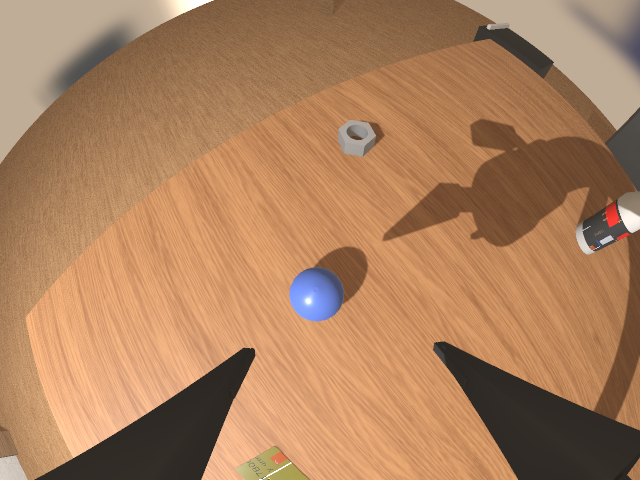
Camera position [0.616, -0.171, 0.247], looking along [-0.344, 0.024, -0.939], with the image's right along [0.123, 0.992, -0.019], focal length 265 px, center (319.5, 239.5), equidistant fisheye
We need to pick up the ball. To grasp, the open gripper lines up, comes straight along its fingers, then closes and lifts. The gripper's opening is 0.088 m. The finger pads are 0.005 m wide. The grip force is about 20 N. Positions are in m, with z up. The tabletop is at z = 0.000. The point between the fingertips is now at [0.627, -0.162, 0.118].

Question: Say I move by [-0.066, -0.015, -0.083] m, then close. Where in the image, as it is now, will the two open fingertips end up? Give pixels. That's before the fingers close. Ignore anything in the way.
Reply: [257, 267] and [363, 266]

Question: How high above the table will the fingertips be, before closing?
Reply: 0.036 m

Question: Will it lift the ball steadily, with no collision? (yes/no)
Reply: no

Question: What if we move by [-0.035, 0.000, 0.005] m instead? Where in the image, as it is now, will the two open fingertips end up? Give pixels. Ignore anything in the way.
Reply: [246, 280] and [424, 277]

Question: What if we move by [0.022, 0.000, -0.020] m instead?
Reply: [268, 386] and [424, 380]

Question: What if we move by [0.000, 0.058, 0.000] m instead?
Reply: [374, 338] and [518, 319]

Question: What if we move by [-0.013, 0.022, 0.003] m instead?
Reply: [295, 322] and [467, 312]

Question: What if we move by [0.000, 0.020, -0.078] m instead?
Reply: [307, 343] and [418, 337]

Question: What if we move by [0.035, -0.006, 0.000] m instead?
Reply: [251, 420] and [429, 413]

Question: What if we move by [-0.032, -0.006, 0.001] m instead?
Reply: [238, 288] and [412, 286]

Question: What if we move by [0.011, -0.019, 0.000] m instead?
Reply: [222, 375] and [401, 376]
